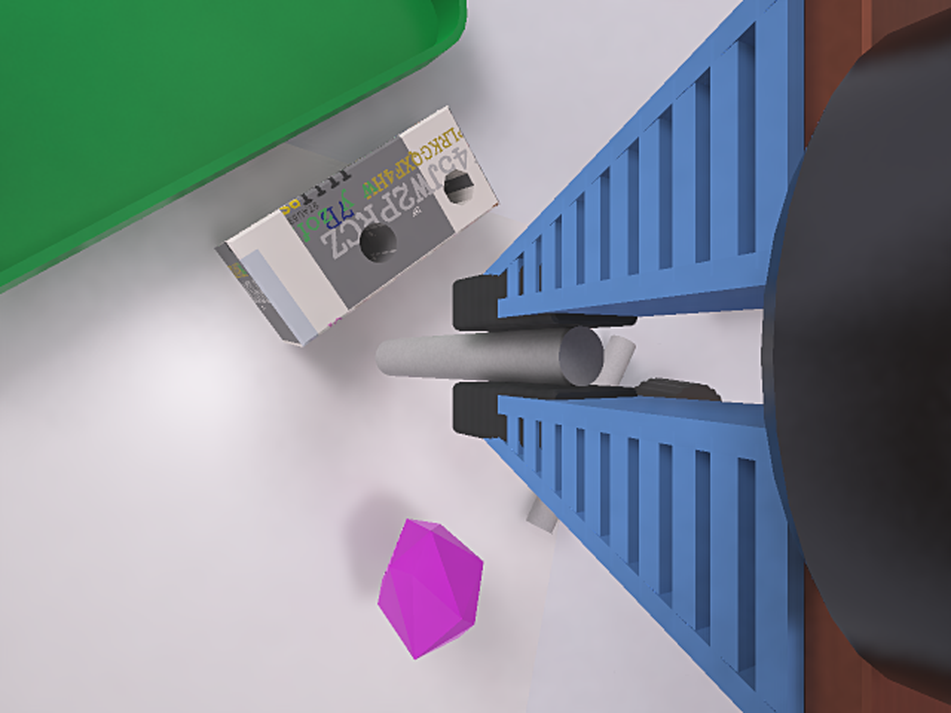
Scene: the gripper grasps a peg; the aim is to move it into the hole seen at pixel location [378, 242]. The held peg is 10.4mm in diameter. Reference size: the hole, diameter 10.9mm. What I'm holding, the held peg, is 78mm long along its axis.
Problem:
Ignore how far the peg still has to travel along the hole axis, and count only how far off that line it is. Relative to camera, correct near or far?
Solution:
Near
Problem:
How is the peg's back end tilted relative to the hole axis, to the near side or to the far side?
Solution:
far side
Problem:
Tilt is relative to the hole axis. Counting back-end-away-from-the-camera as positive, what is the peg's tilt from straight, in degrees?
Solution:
2 degrees
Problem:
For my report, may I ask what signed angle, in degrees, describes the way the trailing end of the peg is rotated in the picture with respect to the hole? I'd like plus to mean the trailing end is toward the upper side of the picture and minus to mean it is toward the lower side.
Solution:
+5°
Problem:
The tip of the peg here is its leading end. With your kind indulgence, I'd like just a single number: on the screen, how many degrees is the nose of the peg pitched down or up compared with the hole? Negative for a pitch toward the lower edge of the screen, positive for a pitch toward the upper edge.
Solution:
-5°
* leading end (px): (392, 357)
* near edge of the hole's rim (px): (359, 242)
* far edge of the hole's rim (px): (397, 243)
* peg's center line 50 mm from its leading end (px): (492, 356)
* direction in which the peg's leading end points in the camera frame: [-0.53, 0.00, 0.85]
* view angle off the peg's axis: 25°
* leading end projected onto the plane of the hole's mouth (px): (391, 357)
